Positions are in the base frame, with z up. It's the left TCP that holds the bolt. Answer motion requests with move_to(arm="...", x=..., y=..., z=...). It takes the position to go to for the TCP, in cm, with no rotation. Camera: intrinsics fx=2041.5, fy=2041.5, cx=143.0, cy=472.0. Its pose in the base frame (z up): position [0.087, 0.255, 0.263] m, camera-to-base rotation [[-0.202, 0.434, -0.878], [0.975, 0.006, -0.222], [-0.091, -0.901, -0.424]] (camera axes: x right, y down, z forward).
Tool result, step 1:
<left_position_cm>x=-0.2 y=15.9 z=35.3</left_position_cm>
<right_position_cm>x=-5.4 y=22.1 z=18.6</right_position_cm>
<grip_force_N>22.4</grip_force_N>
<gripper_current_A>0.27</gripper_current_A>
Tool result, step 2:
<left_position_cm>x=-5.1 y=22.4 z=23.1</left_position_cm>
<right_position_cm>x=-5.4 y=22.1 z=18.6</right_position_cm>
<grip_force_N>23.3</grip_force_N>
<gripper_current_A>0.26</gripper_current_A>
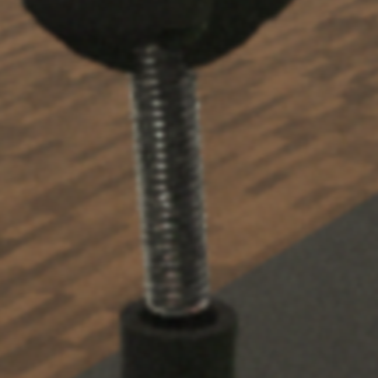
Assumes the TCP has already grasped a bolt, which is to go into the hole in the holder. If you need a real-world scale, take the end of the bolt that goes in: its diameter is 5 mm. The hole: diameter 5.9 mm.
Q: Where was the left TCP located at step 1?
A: x=-0.2 y=15.9 z=35.3
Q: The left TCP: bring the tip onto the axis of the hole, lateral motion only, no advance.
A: move_to(arm="left", x=-5.1, y=22.4, z=23.1)
